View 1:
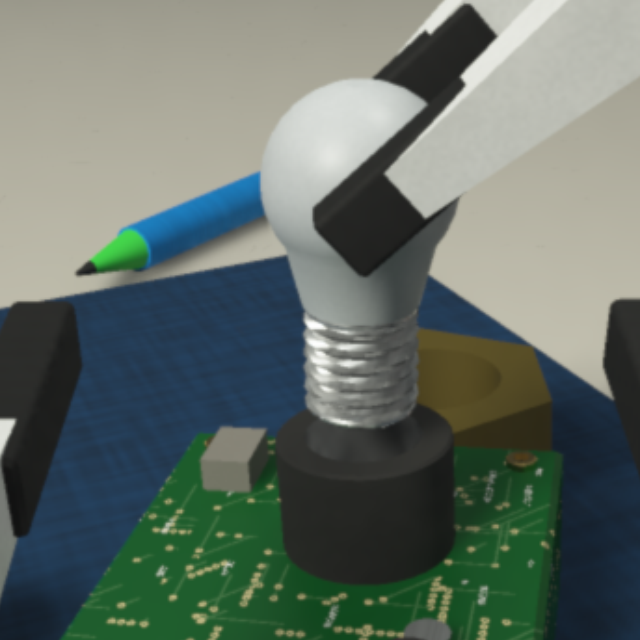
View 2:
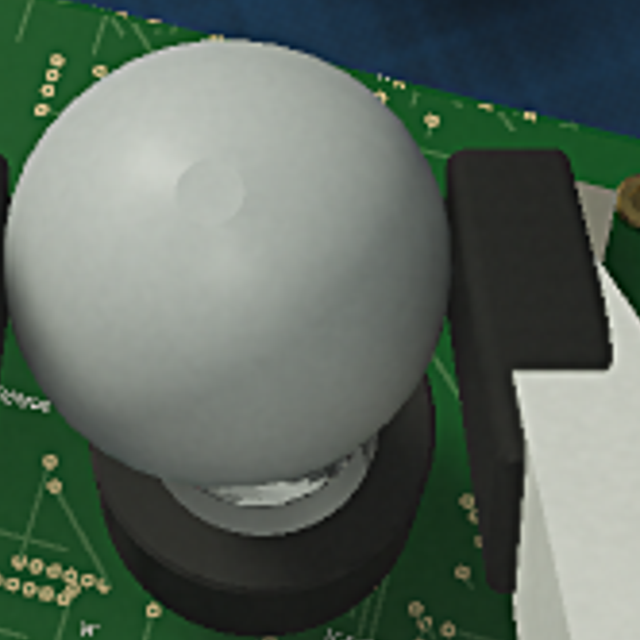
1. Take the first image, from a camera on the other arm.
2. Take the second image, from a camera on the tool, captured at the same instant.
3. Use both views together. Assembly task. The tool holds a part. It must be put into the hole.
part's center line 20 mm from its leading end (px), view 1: (360, 252)
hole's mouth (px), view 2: (261, 421)
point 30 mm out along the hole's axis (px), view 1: (351, 201)
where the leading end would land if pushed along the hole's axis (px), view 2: (258, 420)
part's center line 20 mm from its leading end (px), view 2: (238, 311)
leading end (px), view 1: (361, 402)
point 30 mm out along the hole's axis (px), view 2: (269, 265)

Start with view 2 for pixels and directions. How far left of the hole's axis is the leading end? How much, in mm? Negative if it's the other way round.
0.2

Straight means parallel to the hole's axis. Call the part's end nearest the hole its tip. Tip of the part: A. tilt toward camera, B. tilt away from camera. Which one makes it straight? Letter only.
A

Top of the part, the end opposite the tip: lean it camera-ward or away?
Away

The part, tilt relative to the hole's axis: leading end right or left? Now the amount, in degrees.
4 degrees right
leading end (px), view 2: (259, 401)
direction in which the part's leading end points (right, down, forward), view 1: [0.03, 0.88, 0.47]
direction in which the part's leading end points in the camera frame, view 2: [0.11, 0.29, 0.95]
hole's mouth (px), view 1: (363, 433)
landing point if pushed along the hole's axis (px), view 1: (363, 434)
